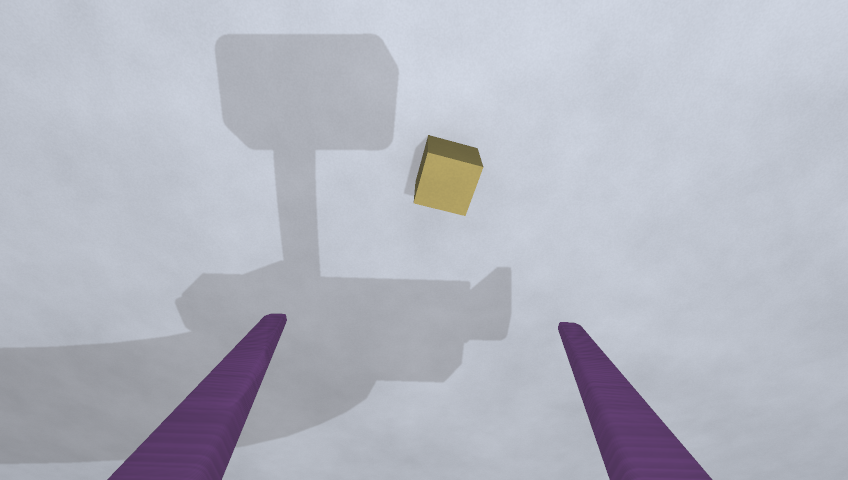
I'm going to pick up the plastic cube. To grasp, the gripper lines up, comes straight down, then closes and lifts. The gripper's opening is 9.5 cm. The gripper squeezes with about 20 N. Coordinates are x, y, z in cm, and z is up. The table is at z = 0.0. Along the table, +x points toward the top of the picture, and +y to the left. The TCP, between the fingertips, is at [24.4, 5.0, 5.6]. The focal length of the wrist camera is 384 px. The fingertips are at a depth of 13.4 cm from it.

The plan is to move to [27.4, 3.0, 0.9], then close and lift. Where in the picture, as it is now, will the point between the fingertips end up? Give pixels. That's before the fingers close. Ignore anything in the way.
[472, 188]

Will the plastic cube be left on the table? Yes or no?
No
